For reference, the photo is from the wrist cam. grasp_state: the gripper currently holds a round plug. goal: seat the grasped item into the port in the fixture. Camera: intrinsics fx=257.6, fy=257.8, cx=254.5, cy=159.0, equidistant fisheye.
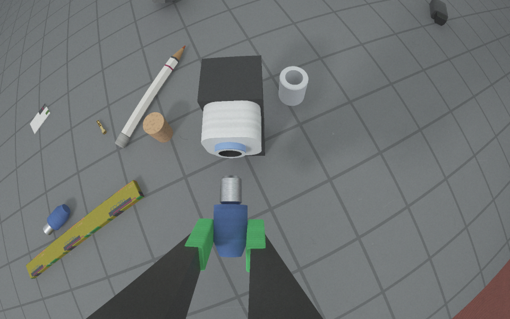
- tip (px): (231, 176)
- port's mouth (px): (230, 153)
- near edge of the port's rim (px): (230, 150)
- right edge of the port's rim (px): (241, 154)
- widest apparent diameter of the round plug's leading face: 15 px
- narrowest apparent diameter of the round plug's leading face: 3 px
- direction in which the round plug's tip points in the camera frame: [0.00, -0.97, 0.26]
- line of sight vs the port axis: 74°
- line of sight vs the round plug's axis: 79°
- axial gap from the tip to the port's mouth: 10.4 mm
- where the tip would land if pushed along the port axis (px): (231, 156)
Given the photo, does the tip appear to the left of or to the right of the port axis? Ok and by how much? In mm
right, 0.7 mm
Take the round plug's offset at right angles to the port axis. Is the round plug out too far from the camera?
Yes
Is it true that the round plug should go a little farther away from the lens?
No
